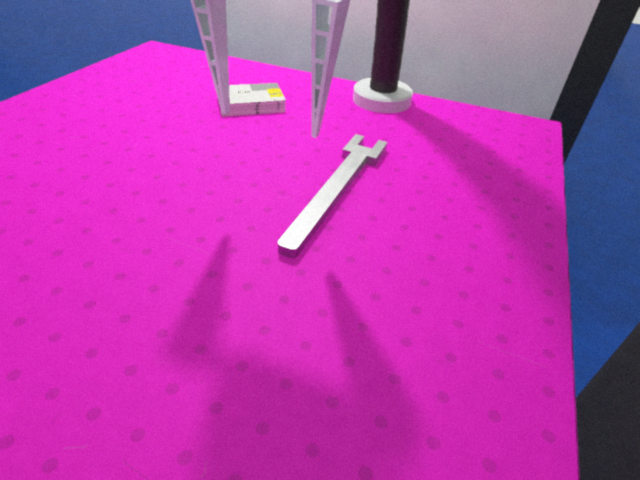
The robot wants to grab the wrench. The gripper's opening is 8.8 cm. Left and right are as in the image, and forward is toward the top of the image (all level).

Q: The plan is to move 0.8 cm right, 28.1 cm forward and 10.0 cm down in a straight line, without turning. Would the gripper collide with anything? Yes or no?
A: Yes
